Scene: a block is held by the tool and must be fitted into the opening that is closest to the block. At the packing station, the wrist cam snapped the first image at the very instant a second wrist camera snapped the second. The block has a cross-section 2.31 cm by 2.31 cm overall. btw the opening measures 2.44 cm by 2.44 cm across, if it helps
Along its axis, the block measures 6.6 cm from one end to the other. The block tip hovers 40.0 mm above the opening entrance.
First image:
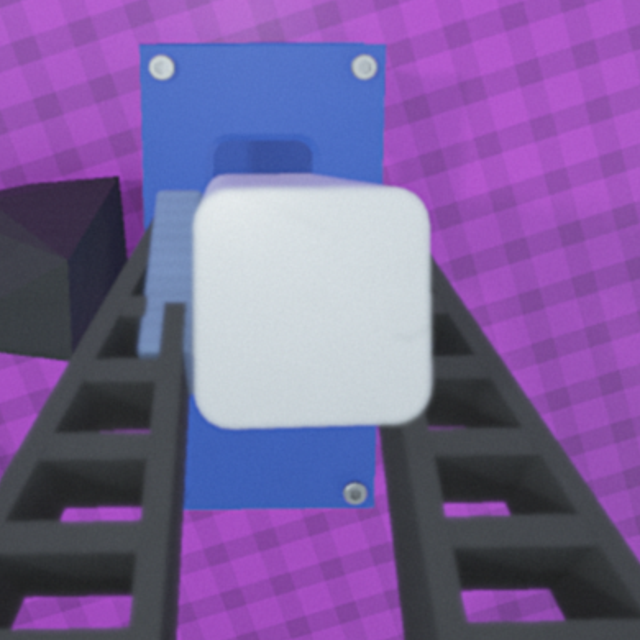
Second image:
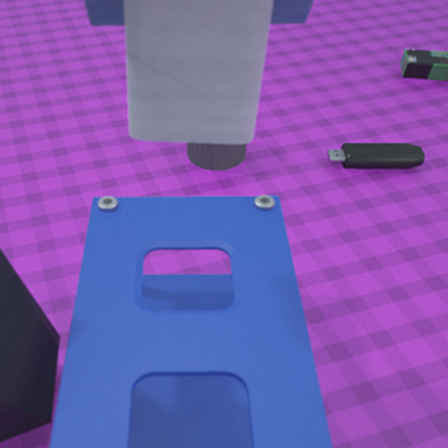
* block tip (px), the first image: (267, 235)
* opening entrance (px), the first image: (263, 190)
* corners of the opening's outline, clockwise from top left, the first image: (212, 141), (313, 140), (312, 238), (214, 238)
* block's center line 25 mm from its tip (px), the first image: (278, 252)
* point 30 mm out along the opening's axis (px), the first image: (266, 222)
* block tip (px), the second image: (190, 122)
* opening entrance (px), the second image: (187, 274)
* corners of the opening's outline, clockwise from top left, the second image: (144, 244), (229, 244), (235, 307), (140, 308)
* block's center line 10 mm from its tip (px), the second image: (193, 61)
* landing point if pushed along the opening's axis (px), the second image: (187, 274)
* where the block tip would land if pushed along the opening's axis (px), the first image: (263, 189)
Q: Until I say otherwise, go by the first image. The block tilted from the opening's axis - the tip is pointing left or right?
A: left
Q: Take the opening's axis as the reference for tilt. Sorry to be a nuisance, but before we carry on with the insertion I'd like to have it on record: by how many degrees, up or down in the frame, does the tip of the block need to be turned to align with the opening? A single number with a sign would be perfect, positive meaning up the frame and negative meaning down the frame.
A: +10°
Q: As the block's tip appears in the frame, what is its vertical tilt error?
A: Tip tilted down
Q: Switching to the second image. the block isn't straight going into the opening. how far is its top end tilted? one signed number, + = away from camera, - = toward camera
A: +10°
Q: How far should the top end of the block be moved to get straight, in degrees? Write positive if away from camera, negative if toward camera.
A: -10°
